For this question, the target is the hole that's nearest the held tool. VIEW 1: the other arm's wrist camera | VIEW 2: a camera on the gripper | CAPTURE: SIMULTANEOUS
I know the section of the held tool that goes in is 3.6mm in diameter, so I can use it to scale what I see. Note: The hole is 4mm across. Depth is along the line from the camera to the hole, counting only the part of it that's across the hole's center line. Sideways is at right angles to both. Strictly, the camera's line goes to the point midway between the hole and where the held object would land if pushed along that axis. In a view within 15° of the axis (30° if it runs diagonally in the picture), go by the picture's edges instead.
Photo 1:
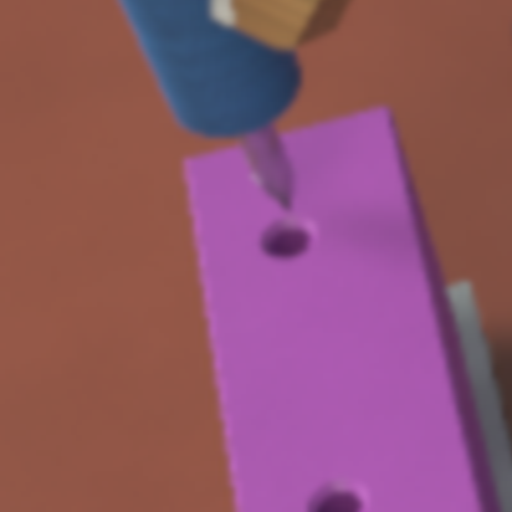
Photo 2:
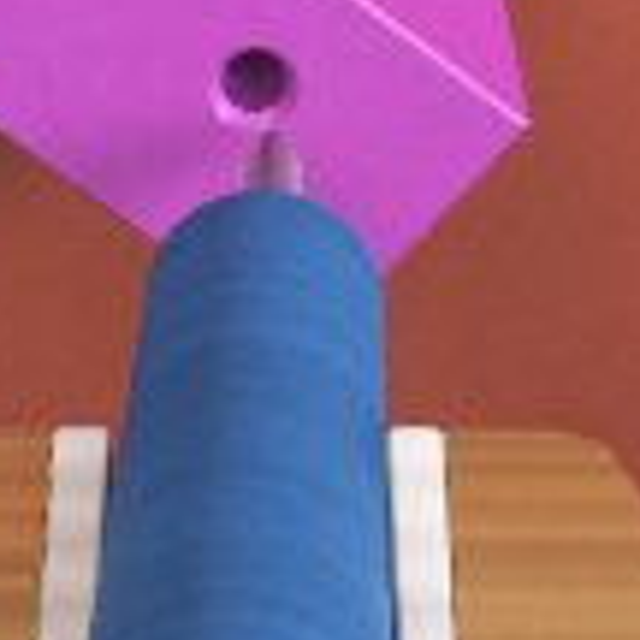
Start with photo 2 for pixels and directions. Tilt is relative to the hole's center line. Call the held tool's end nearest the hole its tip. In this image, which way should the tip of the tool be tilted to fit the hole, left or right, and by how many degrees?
Left, 2 degrees

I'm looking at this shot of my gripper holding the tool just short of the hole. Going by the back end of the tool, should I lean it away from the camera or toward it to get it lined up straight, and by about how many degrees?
Away from the camera, 4°

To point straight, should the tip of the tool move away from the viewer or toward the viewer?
toward

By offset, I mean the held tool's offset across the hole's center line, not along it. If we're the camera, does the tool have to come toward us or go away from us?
toward us

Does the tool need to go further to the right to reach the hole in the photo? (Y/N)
N

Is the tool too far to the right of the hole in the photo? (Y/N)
Y

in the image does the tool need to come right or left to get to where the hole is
left
